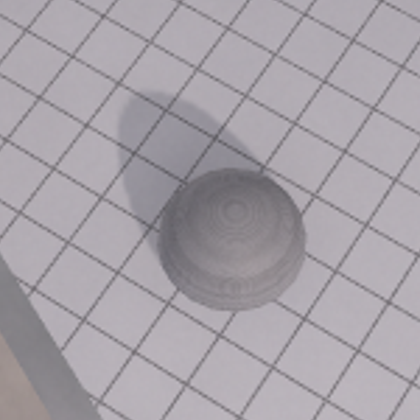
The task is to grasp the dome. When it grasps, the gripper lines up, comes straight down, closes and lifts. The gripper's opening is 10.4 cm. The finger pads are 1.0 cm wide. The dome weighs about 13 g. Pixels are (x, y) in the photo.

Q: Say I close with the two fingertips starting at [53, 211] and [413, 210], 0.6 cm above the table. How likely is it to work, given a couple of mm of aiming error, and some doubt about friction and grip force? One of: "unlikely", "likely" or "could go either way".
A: likely
